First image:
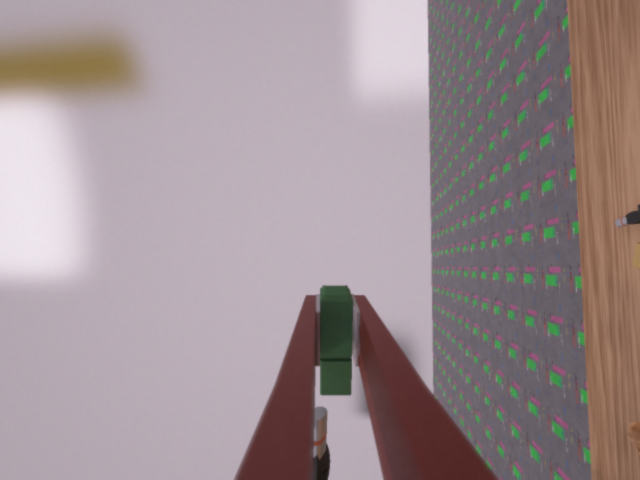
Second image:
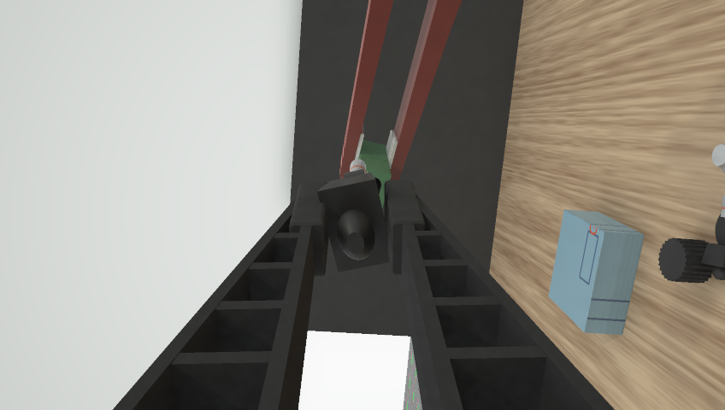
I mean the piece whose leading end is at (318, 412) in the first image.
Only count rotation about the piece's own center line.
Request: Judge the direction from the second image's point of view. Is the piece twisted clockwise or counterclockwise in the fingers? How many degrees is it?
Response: Counterclockwise, 12°
